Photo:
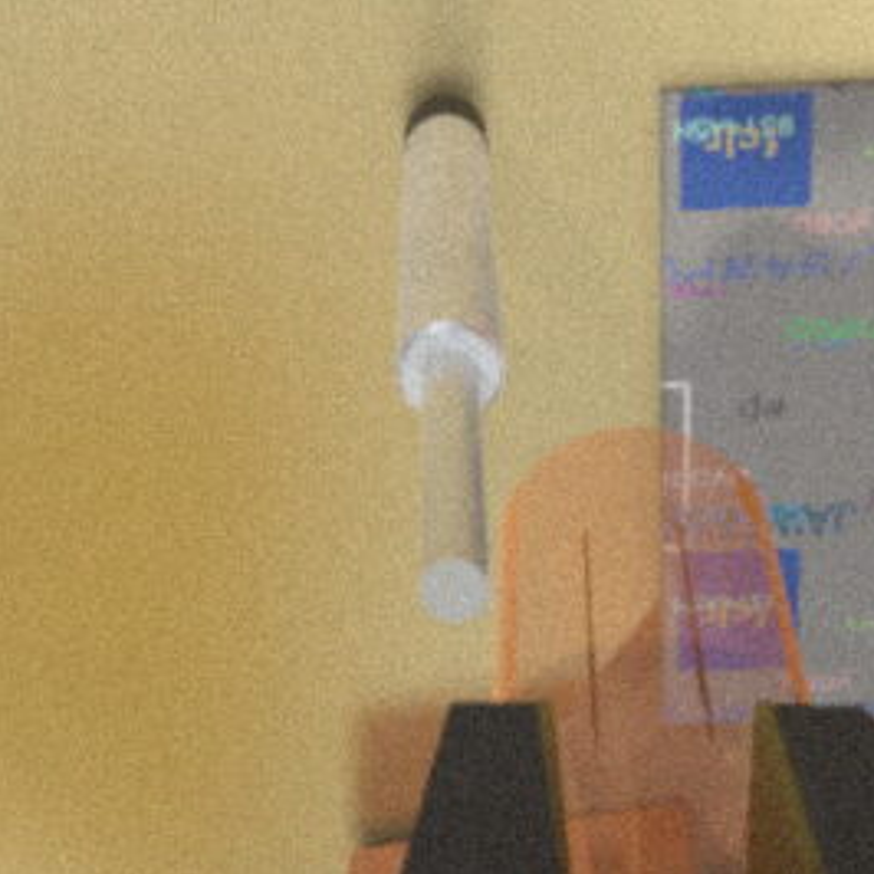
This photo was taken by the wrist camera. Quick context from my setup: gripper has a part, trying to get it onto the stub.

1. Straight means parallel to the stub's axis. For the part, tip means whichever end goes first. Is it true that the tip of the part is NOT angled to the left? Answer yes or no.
yes
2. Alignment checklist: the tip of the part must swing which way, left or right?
left
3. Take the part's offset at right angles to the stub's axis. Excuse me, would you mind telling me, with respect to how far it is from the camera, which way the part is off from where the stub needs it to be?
Too near the camera
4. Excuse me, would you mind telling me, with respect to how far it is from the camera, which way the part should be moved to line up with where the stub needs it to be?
Farther from the camera
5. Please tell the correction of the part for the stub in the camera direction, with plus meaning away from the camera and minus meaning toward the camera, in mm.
+18.6 mm
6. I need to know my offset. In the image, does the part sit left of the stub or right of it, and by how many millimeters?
Right of it, 12.0 mm
